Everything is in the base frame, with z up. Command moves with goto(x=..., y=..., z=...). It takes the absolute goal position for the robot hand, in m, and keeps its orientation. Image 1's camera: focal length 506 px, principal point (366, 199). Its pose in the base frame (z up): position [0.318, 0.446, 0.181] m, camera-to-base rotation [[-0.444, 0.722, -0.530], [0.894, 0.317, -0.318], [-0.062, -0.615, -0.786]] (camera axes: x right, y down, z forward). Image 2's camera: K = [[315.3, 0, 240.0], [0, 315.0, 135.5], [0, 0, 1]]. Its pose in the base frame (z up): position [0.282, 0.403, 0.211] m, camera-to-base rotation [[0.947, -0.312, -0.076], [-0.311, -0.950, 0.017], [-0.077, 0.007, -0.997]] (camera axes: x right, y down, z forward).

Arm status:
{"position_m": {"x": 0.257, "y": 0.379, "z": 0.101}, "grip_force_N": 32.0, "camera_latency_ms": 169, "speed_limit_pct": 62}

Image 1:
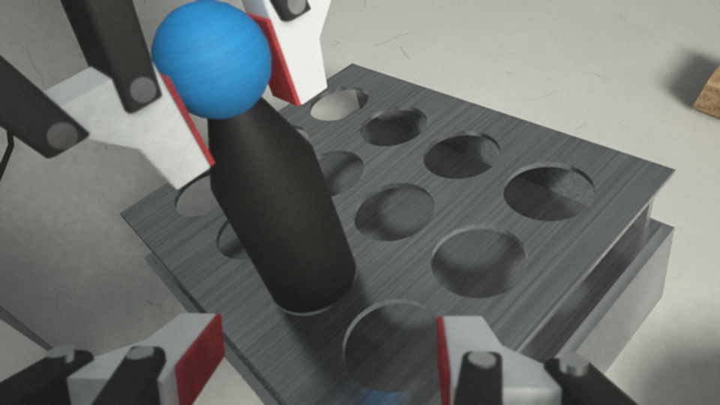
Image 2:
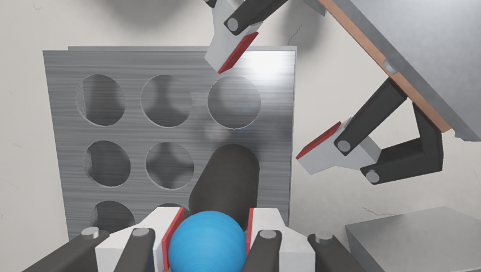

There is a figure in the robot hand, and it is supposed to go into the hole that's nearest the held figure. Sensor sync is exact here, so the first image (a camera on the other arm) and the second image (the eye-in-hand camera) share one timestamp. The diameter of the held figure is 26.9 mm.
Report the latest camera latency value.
169 ms
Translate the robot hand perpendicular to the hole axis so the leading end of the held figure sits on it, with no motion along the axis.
goto(x=0.257, y=0.379, z=0.101)
